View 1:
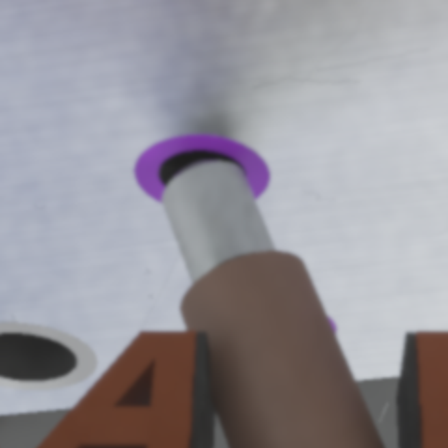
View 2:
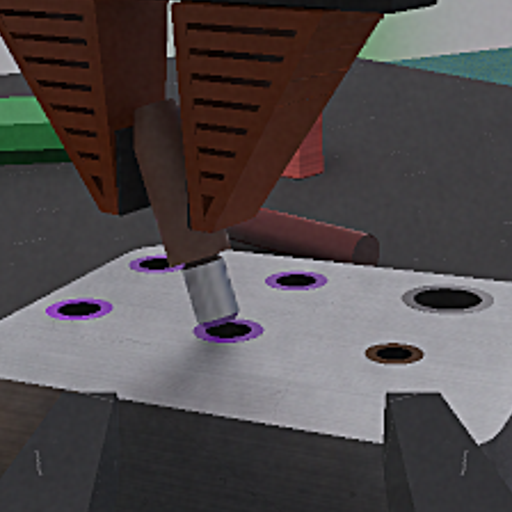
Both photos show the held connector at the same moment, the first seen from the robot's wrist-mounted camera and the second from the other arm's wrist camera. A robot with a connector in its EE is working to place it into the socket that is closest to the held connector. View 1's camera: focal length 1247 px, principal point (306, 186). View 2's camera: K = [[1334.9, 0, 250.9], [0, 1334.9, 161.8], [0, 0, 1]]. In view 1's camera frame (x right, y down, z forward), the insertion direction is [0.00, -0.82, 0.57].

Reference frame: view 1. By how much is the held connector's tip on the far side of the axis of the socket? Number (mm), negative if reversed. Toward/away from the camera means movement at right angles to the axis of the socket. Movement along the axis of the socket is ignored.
-2.4

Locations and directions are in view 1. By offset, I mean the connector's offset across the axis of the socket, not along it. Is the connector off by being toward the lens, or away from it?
Toward the lens, 2.4 mm.

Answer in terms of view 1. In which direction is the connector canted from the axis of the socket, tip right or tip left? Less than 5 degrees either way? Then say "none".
left

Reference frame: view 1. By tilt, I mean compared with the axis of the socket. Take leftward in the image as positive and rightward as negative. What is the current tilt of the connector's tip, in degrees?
20.6°
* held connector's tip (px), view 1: (199, 179)
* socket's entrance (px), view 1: (202, 175)
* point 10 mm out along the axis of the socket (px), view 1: (197, 255)
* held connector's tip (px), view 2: (220, 323)
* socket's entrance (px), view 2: (228, 330)
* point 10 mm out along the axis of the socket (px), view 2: (227, 284)
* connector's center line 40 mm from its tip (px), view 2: (163, 135)
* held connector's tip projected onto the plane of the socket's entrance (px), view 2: (220, 333)
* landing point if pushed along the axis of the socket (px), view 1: (200, 161)

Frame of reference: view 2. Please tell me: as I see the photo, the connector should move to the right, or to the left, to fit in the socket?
To the right

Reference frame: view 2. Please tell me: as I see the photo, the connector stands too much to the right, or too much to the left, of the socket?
Too much to the left
